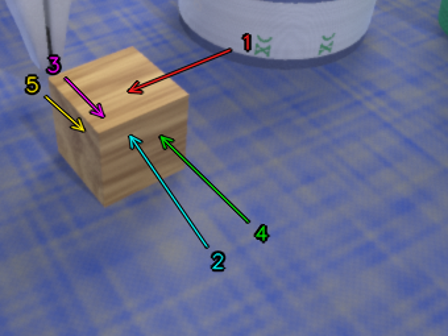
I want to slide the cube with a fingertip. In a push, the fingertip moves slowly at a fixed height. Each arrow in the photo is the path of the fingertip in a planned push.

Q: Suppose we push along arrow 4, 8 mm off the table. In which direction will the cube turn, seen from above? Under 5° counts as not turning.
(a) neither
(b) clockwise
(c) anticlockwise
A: c
